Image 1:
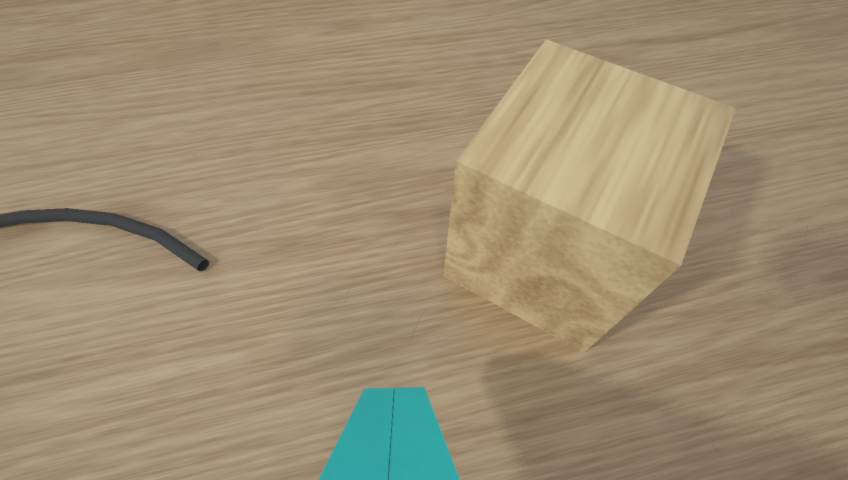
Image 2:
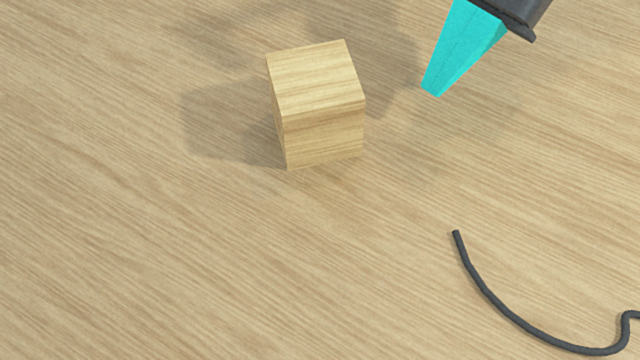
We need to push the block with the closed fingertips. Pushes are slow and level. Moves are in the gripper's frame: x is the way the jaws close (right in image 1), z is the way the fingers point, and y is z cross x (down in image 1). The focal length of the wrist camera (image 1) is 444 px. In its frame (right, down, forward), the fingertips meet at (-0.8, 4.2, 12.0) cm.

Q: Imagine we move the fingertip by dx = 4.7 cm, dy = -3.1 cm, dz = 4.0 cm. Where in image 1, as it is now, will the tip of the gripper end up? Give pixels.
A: (538, 232)

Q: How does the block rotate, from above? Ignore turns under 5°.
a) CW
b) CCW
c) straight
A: c
